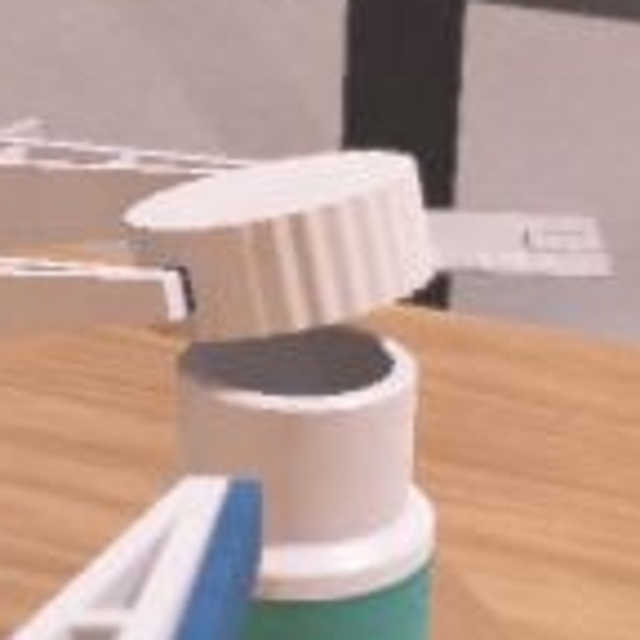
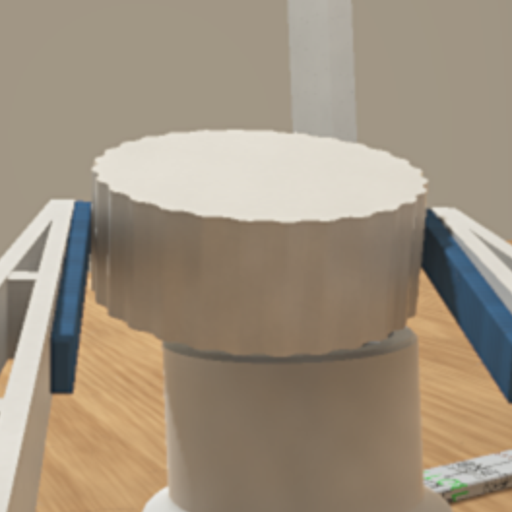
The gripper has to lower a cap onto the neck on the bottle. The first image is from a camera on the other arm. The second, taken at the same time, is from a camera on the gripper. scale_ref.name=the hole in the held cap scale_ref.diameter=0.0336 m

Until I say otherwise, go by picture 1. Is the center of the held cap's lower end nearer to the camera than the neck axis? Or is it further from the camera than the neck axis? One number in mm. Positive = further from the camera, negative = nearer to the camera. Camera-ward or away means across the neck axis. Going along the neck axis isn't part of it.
7

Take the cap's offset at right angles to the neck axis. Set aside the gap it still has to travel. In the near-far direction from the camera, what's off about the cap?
It's too far from the camera.

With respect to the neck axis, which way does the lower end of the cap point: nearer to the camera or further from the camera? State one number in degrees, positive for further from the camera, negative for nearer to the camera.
-6.1
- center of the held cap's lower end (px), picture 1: (291, 295)
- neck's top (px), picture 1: (297, 360)
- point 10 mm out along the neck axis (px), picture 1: (299, 289)
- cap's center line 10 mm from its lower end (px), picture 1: (276, 224)
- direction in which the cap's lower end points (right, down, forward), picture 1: [0.17, 0.95, 0.27]
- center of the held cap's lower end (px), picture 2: (252, 288)
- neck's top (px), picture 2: (288, 332)
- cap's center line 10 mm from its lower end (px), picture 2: (256, 209)
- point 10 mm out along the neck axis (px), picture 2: (284, 253)
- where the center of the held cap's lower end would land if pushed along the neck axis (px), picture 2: (254, 341)
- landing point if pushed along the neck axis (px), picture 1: (290, 340)
